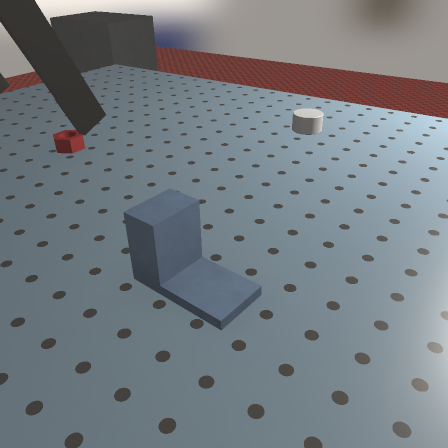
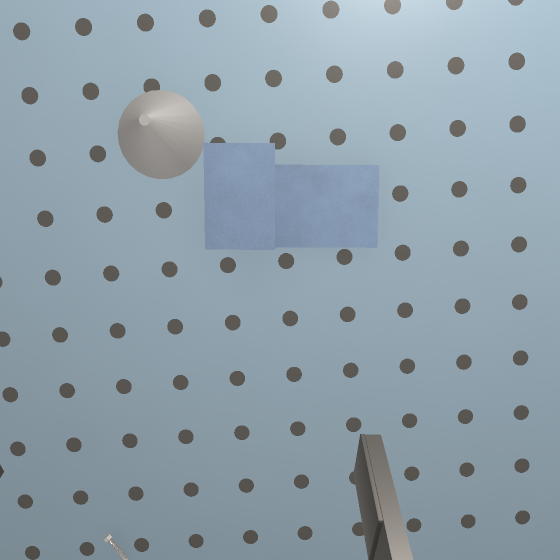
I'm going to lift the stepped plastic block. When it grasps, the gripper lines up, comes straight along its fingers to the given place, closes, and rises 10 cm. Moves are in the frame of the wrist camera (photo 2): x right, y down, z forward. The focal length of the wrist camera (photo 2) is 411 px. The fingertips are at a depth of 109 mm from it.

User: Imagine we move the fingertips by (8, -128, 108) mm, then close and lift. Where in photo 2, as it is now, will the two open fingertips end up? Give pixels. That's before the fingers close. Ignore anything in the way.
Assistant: (152, 123) and (333, 125)

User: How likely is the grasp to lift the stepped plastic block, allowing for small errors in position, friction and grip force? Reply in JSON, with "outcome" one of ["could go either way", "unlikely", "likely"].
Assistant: {"outcome": "likely"}

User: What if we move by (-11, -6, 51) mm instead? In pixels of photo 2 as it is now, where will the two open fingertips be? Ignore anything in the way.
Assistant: (58, 380) and (305, 382)

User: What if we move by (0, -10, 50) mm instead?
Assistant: (83, 371) and (332, 373)

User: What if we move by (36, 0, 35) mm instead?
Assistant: (165, 410) and (439, 412)

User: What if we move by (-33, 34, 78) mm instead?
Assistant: (41, 456) and (253, 457)

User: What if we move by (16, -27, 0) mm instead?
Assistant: (56, 349) and (417, 352)

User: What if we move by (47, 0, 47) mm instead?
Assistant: (204, 399) and (456, 401)
